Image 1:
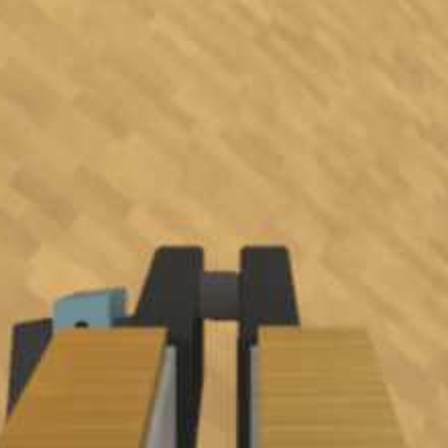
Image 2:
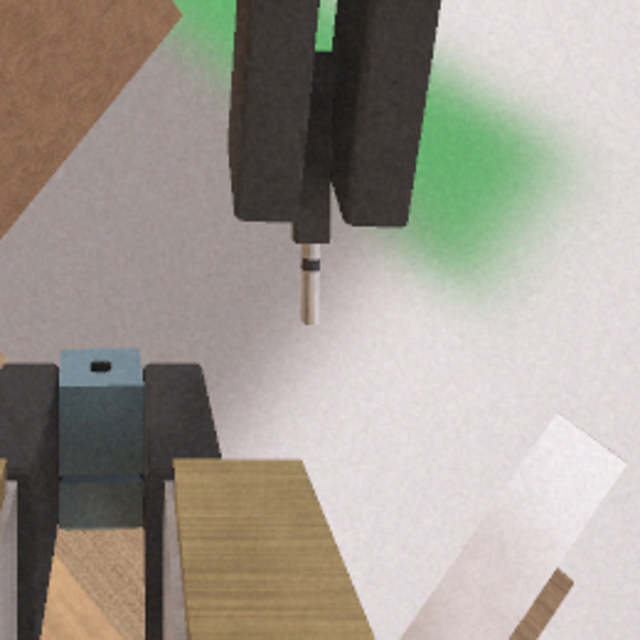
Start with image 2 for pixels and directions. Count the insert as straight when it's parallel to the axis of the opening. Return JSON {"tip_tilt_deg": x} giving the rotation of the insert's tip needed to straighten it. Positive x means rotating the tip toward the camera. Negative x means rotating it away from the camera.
{"tip_tilt_deg": -9}
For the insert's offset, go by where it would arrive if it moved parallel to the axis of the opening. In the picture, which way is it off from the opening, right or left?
right
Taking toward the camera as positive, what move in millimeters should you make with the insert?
6.8 mm
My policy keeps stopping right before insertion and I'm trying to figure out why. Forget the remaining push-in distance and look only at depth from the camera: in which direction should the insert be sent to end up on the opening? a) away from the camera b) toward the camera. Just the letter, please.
b
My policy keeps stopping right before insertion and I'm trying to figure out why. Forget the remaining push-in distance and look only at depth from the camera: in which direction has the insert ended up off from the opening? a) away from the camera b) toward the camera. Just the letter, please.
a
